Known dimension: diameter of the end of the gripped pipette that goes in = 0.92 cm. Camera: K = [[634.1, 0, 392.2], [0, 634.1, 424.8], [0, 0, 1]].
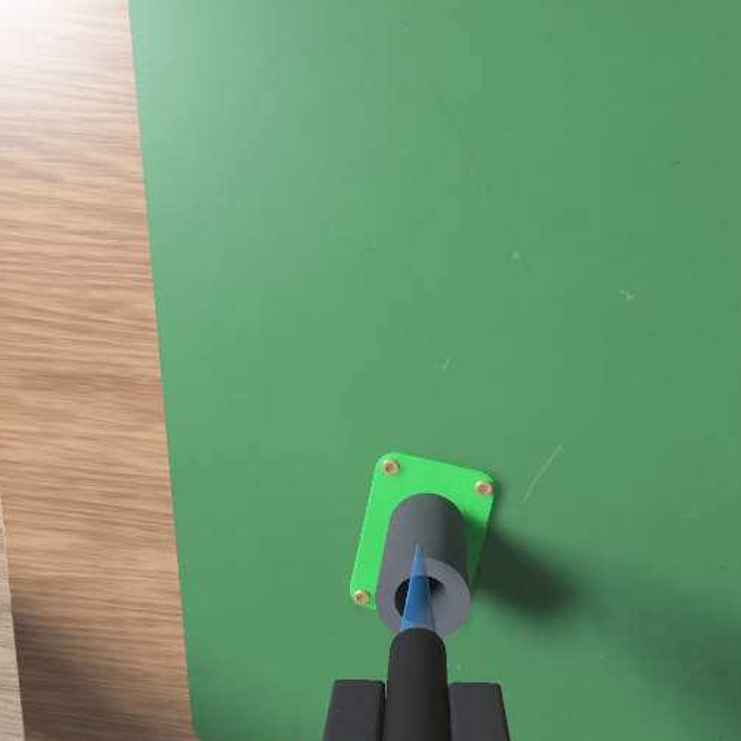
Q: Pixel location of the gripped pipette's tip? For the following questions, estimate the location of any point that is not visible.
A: (419, 546)
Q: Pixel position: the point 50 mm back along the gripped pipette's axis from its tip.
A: (417, 653)
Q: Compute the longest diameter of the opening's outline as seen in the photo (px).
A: 56 px
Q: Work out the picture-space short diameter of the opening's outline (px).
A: 49 px
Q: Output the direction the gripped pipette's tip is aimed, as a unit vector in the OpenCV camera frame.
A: [0.05, -0.29, 0.96]
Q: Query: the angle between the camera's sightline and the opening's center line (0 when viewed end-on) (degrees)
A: 32°
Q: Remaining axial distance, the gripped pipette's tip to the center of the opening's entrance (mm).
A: 1.4 mm
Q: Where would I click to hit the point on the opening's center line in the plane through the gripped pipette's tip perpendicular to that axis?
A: (422, 603)
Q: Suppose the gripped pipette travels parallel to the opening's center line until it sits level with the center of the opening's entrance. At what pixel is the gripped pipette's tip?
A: (419, 544)
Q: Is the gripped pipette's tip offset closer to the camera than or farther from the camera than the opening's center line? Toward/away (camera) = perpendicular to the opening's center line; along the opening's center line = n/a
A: closer
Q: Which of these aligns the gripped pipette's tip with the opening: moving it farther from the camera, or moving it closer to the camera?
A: farther
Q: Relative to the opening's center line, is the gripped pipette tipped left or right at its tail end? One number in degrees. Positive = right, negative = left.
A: 2
